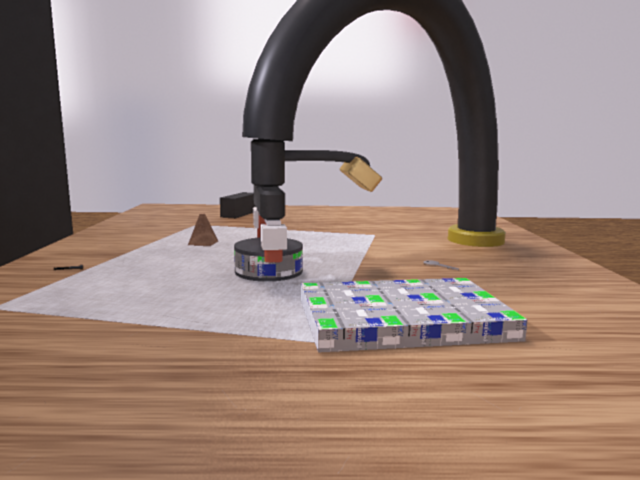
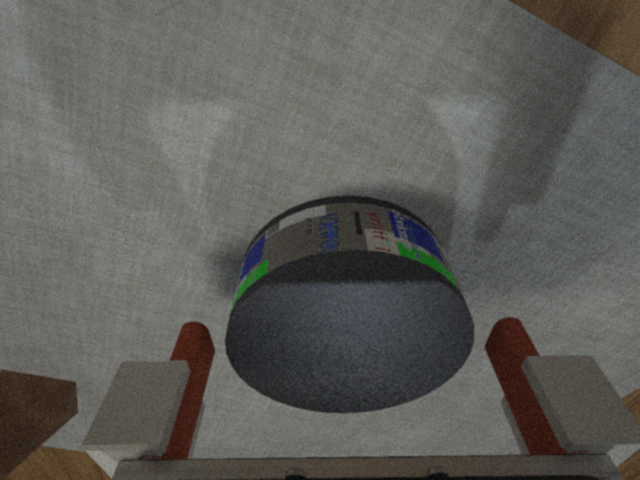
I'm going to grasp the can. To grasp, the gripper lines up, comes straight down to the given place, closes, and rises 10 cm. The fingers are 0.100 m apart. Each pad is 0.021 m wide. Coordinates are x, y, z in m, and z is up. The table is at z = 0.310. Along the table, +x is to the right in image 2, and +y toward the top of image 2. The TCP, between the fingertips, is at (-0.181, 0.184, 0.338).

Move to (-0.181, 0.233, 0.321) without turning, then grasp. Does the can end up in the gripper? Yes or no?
No

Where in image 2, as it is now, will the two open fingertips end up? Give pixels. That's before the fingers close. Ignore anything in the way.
(195, 197) and (512, 192)

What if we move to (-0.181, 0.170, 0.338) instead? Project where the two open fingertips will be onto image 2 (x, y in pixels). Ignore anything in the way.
(219, 360) and (477, 356)
